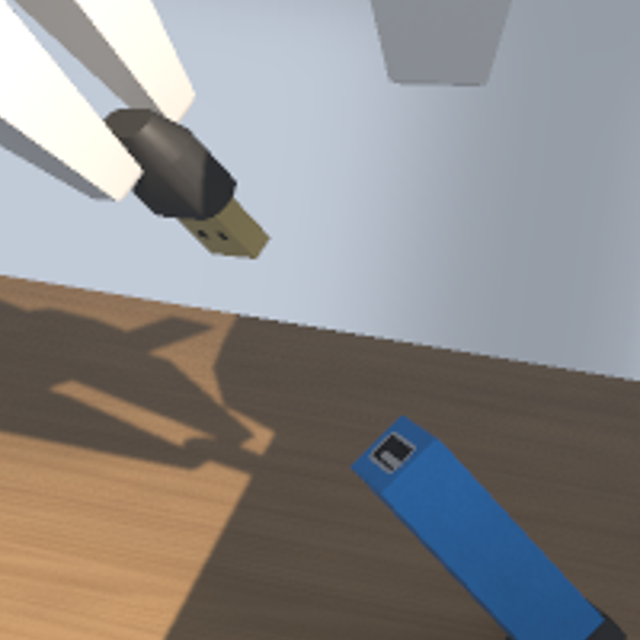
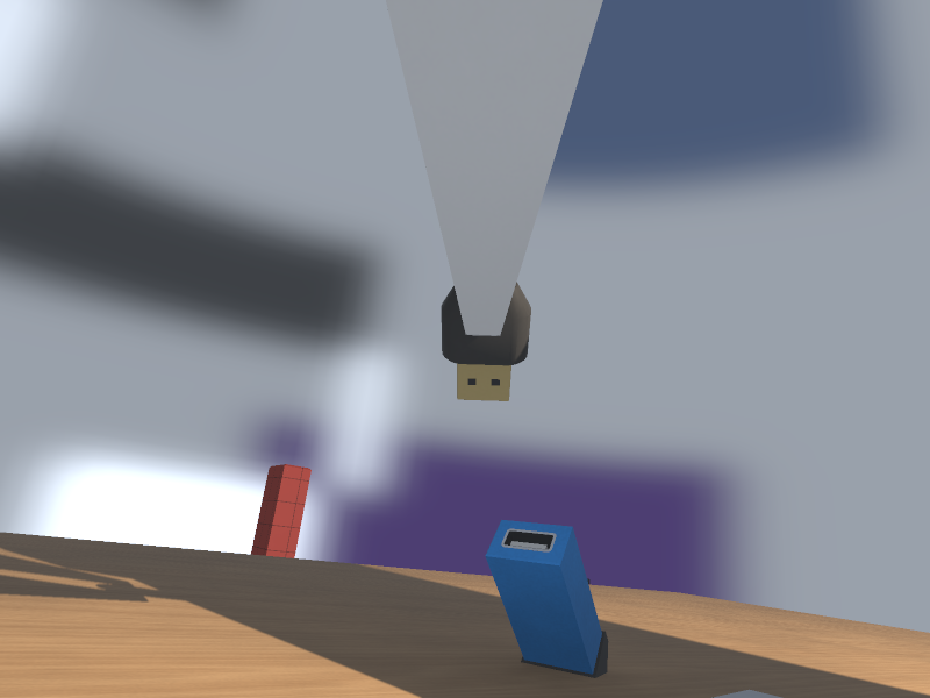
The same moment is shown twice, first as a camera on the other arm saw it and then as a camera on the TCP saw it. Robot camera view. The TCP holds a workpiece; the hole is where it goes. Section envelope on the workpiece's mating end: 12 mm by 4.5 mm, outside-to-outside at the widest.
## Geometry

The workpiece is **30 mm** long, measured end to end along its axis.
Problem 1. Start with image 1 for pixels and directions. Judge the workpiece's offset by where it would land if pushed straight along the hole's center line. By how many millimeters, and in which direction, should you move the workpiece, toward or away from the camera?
3 mm toward the camera
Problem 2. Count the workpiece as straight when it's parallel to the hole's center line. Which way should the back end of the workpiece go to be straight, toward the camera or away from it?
Away from the camera, by 19°.
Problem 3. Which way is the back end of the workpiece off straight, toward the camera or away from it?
Toward the camera, by 19°.
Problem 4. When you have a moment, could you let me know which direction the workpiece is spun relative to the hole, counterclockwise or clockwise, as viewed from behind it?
Counterclockwise
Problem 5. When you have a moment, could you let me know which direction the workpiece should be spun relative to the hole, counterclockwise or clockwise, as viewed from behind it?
Clockwise
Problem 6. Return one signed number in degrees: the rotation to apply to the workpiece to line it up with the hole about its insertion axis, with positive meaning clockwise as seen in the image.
20
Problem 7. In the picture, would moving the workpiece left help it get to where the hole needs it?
Yes
